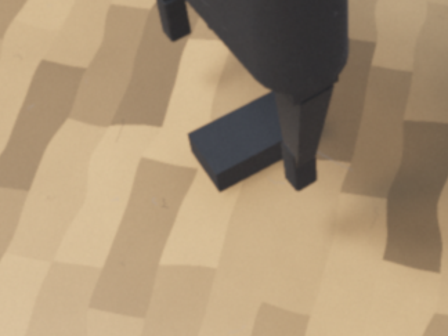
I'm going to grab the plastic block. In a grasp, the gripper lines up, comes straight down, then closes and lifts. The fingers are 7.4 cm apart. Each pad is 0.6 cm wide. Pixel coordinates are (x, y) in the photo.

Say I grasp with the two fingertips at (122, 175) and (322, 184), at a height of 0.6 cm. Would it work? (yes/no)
no
